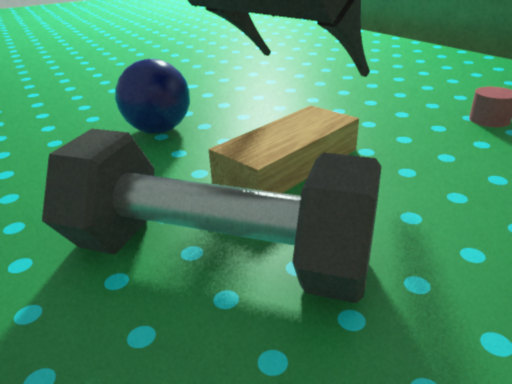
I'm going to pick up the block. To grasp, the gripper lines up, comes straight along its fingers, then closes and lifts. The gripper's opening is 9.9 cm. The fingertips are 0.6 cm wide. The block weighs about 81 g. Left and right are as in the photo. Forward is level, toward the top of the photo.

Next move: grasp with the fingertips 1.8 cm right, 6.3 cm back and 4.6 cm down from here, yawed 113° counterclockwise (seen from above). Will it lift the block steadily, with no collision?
No
